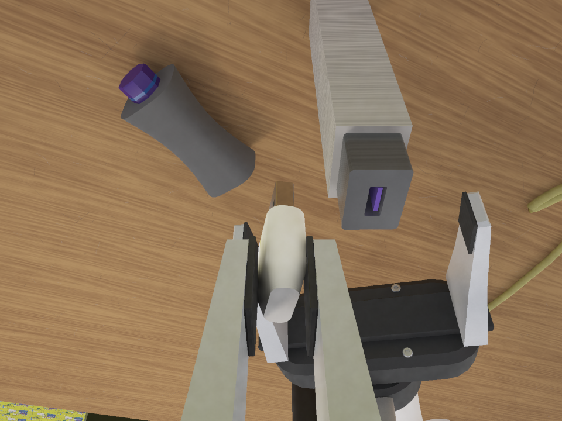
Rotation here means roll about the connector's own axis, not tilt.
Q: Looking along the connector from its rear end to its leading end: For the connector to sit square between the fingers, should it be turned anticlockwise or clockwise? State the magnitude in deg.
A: anticlockwise, 11 deg
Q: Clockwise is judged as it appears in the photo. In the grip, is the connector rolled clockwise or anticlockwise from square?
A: clockwise
